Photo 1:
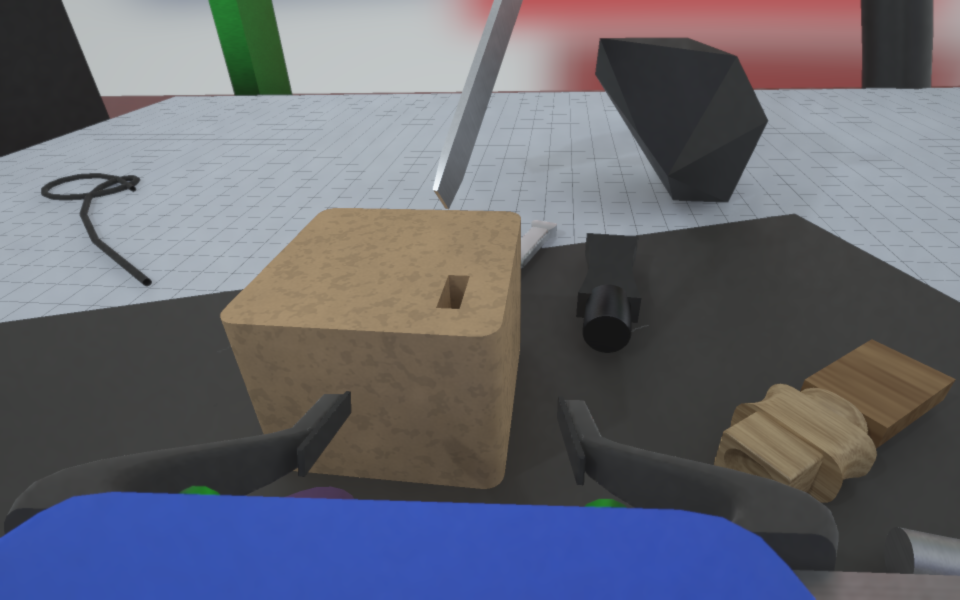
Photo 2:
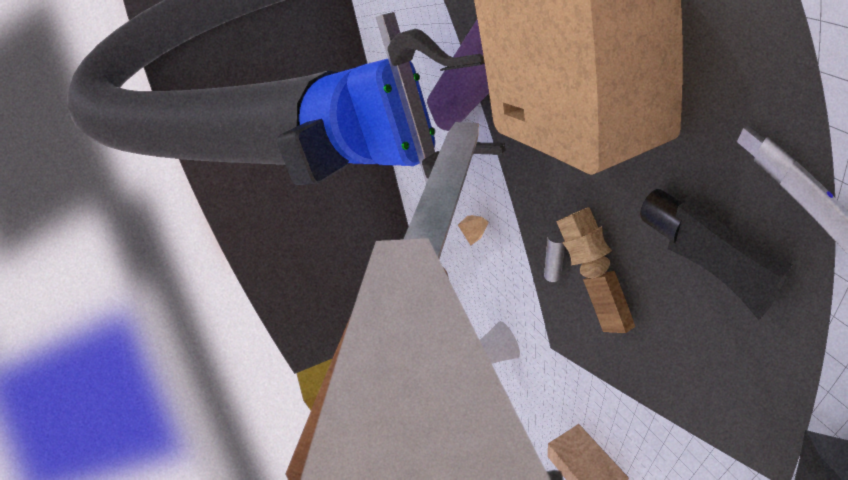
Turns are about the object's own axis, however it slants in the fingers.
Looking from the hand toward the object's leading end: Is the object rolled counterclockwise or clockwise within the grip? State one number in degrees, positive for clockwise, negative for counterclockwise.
-5
